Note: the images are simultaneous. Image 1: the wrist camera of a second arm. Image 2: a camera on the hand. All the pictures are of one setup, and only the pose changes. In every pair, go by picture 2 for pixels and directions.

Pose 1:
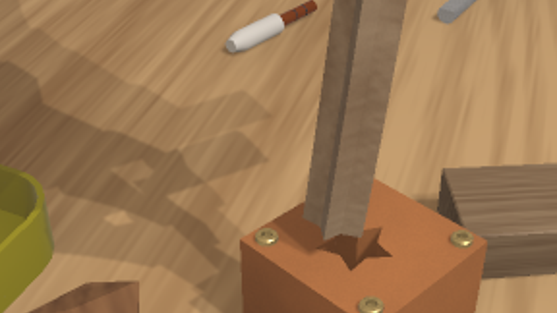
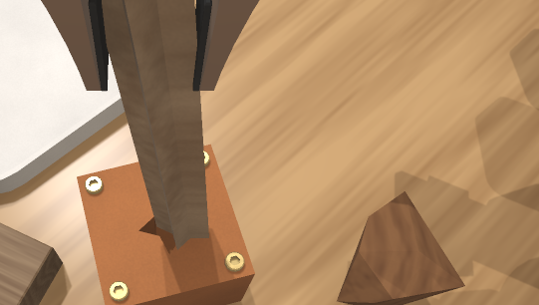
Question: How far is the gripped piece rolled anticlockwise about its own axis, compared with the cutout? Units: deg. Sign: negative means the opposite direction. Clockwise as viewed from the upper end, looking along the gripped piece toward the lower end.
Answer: -12.8
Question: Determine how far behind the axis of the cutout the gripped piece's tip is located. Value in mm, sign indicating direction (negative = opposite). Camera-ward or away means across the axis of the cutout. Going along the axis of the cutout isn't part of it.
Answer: -3.8
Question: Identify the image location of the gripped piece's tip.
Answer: (185, 224)
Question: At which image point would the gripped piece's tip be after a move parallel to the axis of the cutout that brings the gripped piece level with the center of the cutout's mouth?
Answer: (184, 233)

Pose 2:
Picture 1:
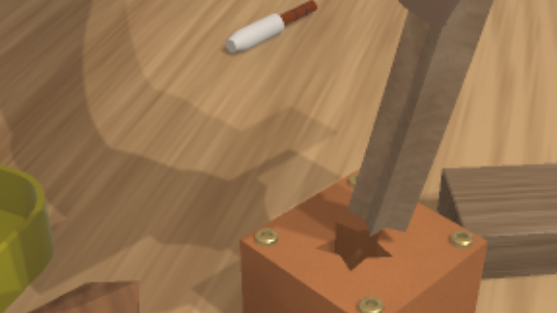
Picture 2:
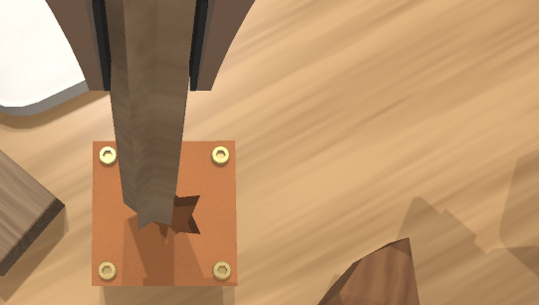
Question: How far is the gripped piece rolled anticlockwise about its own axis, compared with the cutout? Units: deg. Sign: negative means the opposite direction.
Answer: -8.9
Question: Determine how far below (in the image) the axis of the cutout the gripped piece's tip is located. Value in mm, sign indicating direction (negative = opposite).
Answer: -1.6
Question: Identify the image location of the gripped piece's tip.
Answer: (151, 206)
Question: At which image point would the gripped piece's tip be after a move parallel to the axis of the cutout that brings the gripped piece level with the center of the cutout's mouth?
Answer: (151, 210)

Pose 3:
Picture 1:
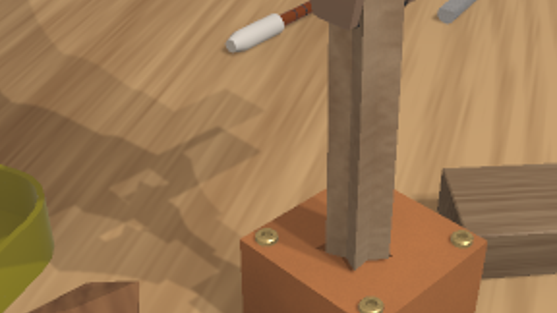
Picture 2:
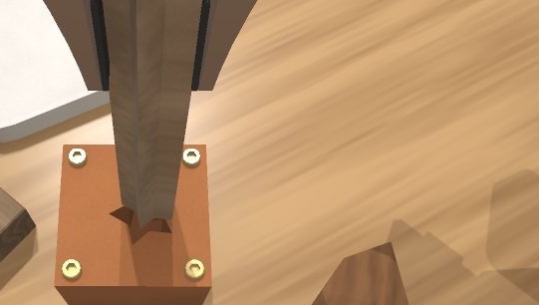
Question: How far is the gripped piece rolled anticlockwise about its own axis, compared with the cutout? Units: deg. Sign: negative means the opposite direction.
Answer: 0.0
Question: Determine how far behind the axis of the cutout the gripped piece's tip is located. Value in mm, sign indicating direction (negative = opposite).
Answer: 2.9
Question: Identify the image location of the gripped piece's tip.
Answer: (149, 204)
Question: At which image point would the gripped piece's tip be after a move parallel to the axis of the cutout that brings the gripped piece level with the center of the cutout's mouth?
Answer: (149, 205)

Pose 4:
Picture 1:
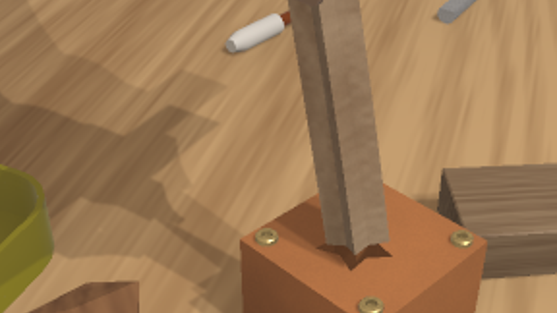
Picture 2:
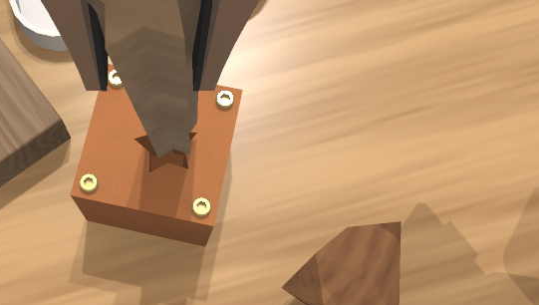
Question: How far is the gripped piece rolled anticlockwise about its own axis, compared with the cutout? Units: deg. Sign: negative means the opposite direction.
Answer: -0.1
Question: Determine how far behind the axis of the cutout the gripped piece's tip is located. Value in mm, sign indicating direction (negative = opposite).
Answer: 2.1
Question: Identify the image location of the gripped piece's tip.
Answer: (172, 134)
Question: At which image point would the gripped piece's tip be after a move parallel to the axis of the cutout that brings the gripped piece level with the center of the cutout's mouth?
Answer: (172, 139)
